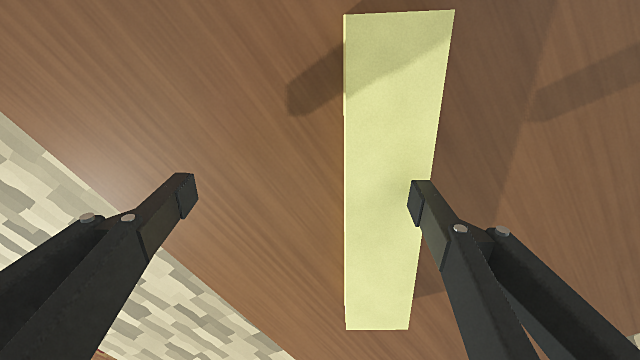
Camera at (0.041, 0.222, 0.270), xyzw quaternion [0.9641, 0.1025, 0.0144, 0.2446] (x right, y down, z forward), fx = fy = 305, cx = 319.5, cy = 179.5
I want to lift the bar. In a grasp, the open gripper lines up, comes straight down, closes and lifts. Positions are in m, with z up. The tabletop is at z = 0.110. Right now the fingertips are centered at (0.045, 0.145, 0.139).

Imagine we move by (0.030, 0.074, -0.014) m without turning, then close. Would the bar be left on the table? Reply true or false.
false

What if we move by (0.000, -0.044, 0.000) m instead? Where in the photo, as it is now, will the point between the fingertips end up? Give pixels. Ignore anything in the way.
(288, 255)
